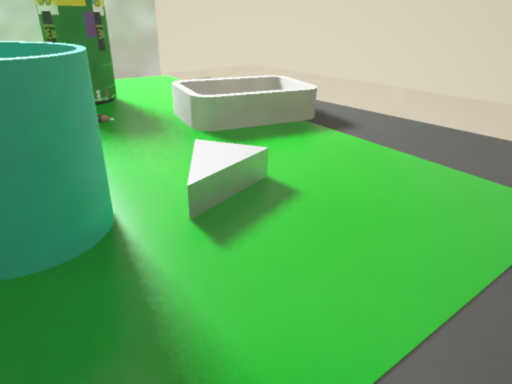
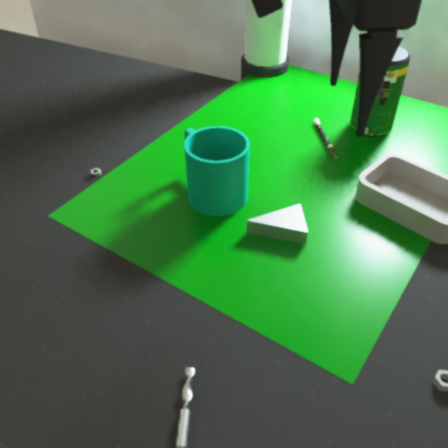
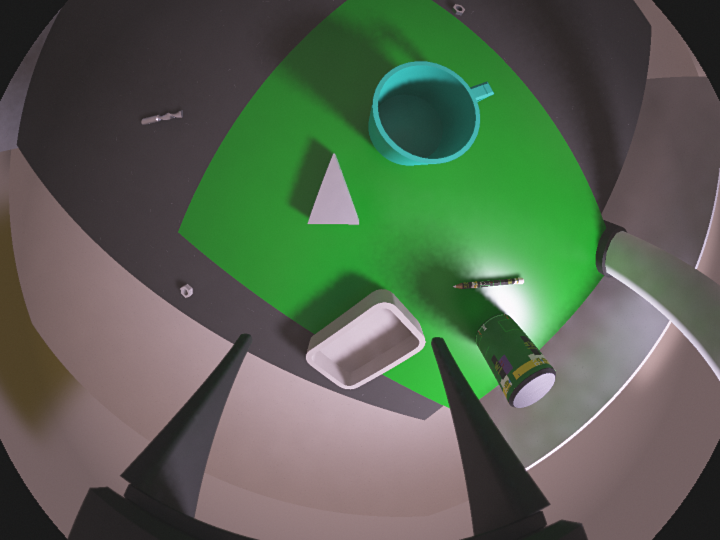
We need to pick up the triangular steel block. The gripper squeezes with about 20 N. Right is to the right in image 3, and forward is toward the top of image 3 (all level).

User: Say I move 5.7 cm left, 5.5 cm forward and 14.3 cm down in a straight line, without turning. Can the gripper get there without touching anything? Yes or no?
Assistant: No
